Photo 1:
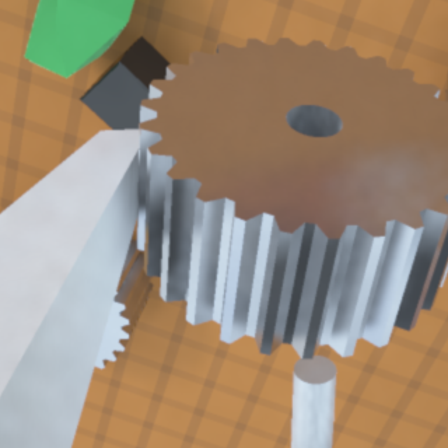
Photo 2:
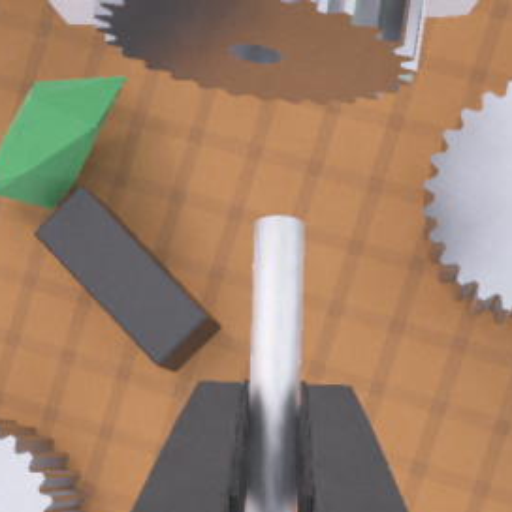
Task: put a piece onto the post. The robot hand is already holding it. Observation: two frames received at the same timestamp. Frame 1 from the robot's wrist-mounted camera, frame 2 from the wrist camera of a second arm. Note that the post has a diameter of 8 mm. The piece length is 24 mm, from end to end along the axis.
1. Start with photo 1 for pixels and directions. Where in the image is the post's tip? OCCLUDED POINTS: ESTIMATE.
(315, 369)

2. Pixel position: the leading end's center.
(293, 234)

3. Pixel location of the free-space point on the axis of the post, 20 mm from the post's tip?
(319, 278)

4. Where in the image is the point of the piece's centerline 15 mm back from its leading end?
(306, 164)

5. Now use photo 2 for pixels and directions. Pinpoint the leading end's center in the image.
(256, 54)

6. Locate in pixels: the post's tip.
(279, 224)

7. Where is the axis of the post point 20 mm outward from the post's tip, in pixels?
(283, 105)

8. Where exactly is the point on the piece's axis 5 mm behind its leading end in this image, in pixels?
(260, 22)

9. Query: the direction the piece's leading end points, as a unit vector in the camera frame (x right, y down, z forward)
[-0.14, 0.98, 0.12]

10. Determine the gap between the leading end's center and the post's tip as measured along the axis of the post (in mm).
28.8

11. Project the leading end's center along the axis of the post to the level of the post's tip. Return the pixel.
(250, 225)

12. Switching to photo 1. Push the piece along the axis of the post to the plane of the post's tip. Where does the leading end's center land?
(290, 367)

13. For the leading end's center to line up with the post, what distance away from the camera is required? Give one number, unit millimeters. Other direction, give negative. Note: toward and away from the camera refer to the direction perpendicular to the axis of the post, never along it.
-0.3

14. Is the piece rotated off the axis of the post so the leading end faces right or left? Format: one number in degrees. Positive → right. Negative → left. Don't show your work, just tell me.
-7

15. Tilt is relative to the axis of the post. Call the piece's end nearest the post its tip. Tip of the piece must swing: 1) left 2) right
2

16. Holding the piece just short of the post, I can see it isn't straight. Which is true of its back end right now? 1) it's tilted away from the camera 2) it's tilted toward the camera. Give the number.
2

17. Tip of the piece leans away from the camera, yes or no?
Yes

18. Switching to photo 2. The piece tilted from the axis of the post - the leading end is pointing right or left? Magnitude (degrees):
6° left
